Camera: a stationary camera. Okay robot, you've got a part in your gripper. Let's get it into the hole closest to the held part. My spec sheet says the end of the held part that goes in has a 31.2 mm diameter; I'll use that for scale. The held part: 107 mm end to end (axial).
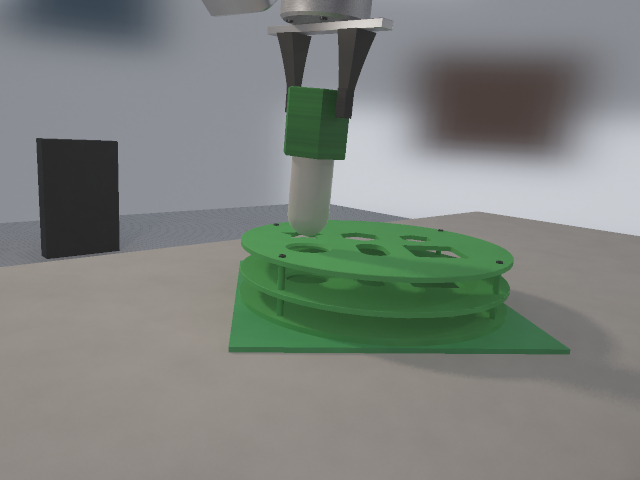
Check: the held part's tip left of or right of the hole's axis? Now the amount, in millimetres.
2.2 mm left
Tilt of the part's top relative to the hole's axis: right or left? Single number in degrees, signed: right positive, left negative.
2
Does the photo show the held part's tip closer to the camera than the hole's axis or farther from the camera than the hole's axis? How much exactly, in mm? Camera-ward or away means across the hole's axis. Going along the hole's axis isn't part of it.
Unclear from this view: probably between 15.0 mm closer and 1.0 mm farther. I'd look again from closer, or from another side.
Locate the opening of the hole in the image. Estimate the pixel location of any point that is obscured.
[308, 247]
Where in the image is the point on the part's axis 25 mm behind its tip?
[309, 202]
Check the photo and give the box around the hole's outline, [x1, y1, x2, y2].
[288, 243, 329, 252]
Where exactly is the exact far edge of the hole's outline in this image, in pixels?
[308, 243]
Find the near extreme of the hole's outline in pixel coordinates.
[308, 252]
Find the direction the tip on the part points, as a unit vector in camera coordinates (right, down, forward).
[-0.09, 0.97, 0.23]
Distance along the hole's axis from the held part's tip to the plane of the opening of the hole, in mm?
10.2 mm
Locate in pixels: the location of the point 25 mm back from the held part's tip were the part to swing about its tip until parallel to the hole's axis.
[308, 202]
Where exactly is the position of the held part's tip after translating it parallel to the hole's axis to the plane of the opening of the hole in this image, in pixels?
[305, 247]
